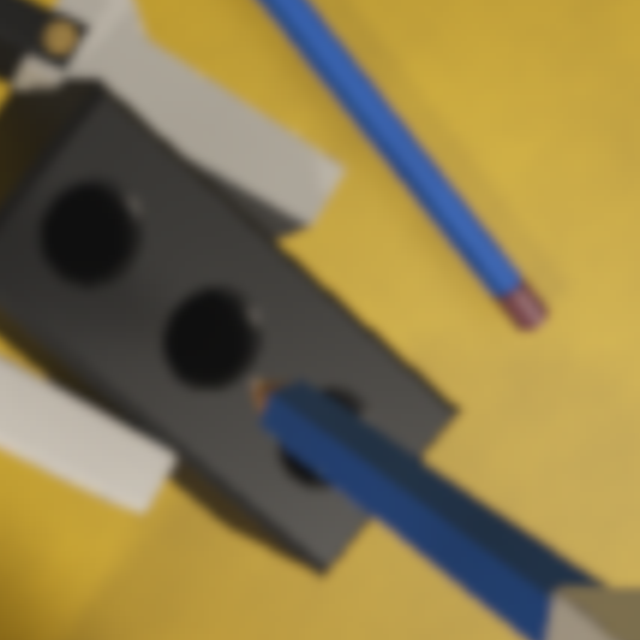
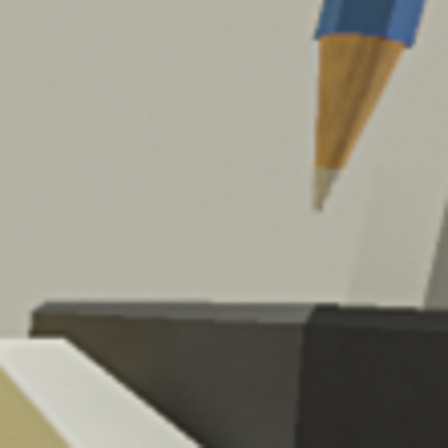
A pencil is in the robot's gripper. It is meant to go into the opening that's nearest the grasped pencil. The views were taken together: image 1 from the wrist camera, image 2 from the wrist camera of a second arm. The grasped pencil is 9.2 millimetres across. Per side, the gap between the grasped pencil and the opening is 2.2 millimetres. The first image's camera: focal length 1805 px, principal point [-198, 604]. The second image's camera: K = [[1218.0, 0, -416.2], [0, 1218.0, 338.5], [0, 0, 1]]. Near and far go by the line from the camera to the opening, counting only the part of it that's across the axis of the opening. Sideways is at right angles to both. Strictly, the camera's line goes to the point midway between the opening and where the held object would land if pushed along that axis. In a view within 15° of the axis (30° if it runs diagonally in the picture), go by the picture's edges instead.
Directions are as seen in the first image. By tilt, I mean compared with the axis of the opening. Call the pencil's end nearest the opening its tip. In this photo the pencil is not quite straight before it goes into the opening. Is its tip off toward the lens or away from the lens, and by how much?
Away from the lens, 7.2°

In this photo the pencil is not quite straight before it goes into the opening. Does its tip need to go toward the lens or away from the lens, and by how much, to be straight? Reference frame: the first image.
Toward the lens, 7.2°

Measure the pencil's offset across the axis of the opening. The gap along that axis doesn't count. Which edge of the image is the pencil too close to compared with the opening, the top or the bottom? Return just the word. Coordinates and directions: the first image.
bottom

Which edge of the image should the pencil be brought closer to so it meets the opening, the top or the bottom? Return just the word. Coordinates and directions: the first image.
top

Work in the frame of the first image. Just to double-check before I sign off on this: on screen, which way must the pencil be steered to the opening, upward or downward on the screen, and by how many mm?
Upward, 4.2 mm

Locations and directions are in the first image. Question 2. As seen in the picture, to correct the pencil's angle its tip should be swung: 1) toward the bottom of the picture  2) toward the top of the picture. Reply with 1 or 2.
1

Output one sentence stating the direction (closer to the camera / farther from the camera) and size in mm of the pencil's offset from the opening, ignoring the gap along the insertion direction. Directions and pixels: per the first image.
The pencil is 3.3 mm farther from the camera.

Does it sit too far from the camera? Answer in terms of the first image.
Yes.

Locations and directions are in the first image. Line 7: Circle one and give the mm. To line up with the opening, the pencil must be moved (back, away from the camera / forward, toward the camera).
Forward, toward the camera, 3.3 mm
